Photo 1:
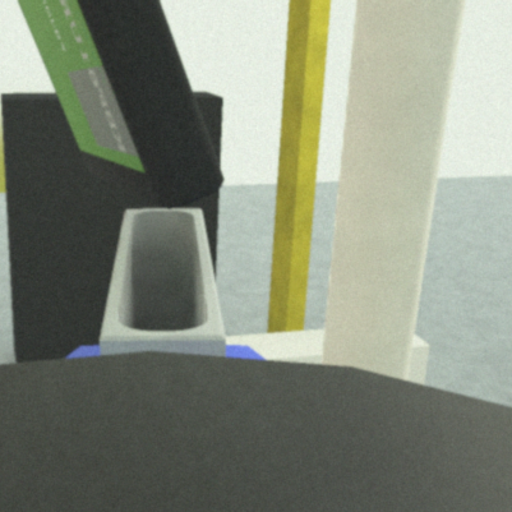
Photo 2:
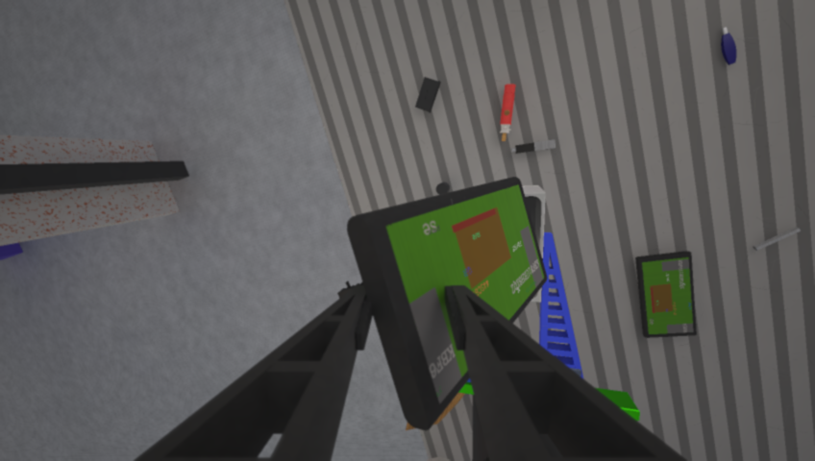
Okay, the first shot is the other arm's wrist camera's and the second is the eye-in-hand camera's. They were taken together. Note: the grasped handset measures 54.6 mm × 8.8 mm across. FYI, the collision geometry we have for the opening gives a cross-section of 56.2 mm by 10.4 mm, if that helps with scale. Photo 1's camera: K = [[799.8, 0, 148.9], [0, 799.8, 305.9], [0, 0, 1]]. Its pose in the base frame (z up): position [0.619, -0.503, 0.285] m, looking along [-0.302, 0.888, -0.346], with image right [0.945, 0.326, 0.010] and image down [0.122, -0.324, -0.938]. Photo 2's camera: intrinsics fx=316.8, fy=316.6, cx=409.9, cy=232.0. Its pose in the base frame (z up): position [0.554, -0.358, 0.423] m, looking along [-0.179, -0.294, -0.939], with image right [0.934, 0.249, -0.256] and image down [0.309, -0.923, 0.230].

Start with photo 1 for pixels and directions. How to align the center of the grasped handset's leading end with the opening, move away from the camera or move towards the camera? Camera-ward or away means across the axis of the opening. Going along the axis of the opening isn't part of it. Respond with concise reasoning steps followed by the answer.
Photo 1: tip at [145, 178], opening at [163, 256]
Photo 2: tip at [525, 230], opening at [529, 249]
Let g be the gap along the axis, d the offset away from photo 1's camera, and s the offset to the right in photo 1
s ≈ -2.4 mm
In photo 1 it looks 12.0 mm out along the axis: 0.96 g + 0.29 d = 12.0
In photo 2 it looks -9.2 mm out along the axis: 0.29 g - 0.93 d + 0.22 s = -9.2
Solving: g = 8.8 mm, d = 12.1 mm
So: Towards

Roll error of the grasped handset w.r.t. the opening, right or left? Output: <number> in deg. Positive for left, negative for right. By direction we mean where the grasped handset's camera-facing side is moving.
-17

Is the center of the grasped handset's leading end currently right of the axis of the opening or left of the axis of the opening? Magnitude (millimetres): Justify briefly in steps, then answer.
Tip at [145, 178], opening at [163, 256]
Gap along the axis ≈ 8.9 mm
Pushed straight in, it lands at [146, 234]
Its miss has a component of 16.2 px left
Scale that way ≈ 6.7 px/mm
Offset = 16.2 / 6.7 = 2.4 mm
So: 2.4 mm left

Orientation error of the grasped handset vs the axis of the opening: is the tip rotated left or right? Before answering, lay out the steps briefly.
Tip at [145, 178]
20 mm back along its center line: [94, 50]
If it were straight, that would be at [143, 40]
The difference has a component of 48.8 px left
At about 6.94 px/mm, that's 48.8 / 6.94 = 7.0 mm
Its back end leans asin(7.0 / 20) = 20° that way, so its tip points right
So: Right

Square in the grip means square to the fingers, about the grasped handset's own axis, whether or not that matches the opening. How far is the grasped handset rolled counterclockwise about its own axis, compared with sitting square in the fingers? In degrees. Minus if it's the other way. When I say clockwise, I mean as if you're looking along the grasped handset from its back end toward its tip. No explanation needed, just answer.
+21
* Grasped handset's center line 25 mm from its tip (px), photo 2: [507, 243]
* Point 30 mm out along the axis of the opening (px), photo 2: [534, 268]
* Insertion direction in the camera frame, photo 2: [0.28, -0.23, 0.93]
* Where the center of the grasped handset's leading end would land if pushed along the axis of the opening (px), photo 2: [524, 227]
